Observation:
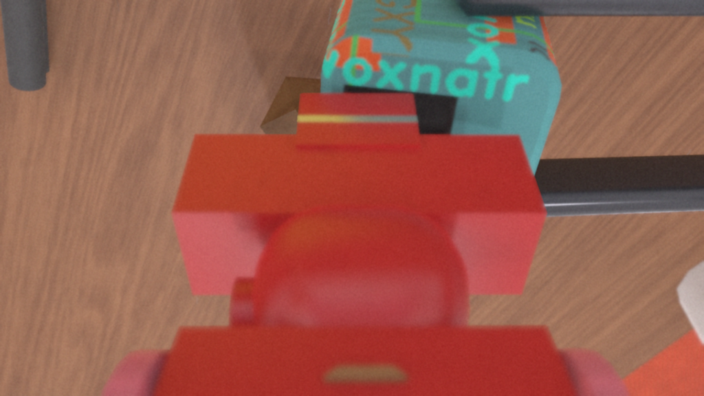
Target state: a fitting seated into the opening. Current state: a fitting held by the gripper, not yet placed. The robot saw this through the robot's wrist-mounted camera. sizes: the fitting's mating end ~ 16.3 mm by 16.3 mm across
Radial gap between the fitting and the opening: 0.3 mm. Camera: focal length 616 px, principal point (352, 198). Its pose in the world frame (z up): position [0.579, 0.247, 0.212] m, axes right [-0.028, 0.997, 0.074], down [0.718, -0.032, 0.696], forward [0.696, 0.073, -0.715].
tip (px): (355, 136)
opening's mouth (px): (394, 136)
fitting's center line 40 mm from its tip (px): (361, 361)
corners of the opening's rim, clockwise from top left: (343, 84), (458, 96), (440, 183), (338, 172)
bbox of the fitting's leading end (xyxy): [303, 93, 409, 174]
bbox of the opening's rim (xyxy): [338, 84, 458, 183]
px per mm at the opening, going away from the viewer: 5.2
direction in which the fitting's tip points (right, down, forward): [-0.01, -0.67, 0.74]
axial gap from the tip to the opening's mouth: 1.1 mm
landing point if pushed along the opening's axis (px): (356, 131)
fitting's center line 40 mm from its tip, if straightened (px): (315, 358)
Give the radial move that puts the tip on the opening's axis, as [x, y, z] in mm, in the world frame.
[0.3, 5.9, 1.1]
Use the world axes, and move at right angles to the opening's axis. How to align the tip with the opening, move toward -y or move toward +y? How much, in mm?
+y, 5.9 mm
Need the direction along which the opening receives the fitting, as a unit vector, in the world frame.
[0.03, 0.19, -0.98]
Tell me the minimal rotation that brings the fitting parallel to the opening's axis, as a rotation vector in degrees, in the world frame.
[7, 0, 0]
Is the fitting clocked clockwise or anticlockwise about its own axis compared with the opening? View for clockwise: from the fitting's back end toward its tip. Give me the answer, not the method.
anticlockwise
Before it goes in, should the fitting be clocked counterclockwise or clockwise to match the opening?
clockwise
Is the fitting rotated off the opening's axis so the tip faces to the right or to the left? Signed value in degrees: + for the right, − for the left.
-7.0
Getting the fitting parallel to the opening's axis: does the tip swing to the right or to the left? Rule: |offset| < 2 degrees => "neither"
right
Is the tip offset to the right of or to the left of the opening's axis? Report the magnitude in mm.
left, 6.0 mm
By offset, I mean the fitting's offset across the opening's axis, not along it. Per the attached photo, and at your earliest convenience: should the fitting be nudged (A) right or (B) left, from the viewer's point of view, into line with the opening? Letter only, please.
A
